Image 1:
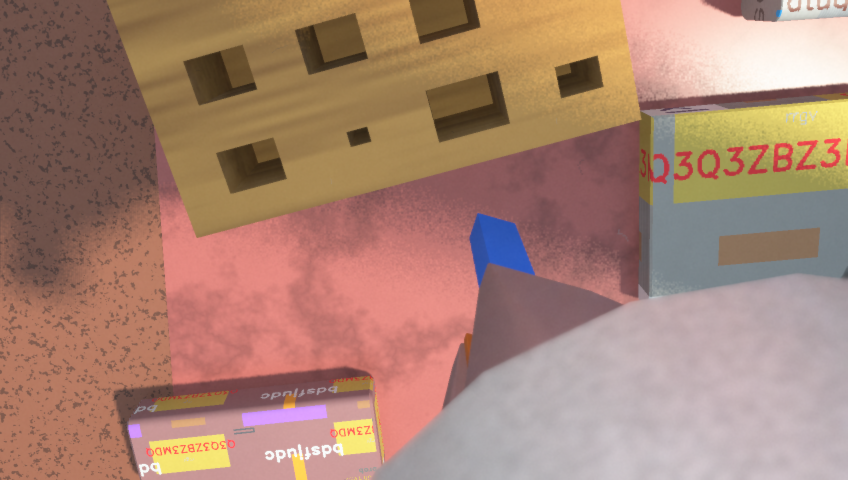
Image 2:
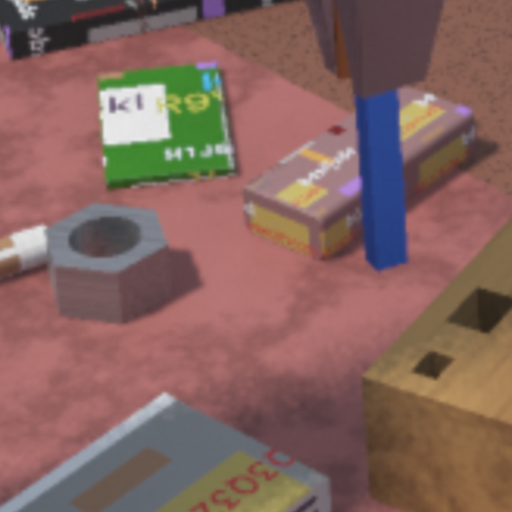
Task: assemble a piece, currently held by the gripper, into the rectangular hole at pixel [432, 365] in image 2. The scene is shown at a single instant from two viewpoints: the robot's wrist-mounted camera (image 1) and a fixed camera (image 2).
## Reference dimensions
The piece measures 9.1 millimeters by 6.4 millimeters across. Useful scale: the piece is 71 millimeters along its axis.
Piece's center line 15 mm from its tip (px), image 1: (498,251)
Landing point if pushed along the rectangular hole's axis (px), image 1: (489,224)
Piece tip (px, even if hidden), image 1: (491,230)
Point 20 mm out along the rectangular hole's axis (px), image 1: (601,86)
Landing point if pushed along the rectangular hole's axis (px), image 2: (387,278)
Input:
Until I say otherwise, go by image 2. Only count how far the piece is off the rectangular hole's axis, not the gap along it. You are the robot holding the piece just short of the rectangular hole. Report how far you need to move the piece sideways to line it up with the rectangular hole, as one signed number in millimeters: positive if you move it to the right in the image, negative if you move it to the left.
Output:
+10 mm
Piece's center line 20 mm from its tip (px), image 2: (382,193)
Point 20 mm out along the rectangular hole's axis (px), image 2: (428,295)
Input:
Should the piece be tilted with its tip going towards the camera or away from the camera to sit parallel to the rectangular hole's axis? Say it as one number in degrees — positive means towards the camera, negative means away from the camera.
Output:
-2
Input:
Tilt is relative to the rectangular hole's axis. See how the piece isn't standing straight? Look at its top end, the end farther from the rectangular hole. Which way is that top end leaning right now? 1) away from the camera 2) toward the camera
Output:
1
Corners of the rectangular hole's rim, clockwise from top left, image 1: (554,67), (597,55), (603,86), (561,98)
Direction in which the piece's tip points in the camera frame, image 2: [0.08, 0.93, 0.35]
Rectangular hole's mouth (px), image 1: (579,77)
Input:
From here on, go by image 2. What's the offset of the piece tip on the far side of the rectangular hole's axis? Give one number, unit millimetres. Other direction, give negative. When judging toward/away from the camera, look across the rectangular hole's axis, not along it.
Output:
+38
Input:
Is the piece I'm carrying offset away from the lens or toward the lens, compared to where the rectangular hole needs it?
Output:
It's offset away from the lens.
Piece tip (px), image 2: (386,262)
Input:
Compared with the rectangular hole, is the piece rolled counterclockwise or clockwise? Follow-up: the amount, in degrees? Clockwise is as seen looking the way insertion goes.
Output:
31° clockwise
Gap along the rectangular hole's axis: 5 mm
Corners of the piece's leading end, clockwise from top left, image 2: (367,262), (395,253), (405,262), (377,272)
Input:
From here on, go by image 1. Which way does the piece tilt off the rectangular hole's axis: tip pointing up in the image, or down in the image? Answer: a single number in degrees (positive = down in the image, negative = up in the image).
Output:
-1
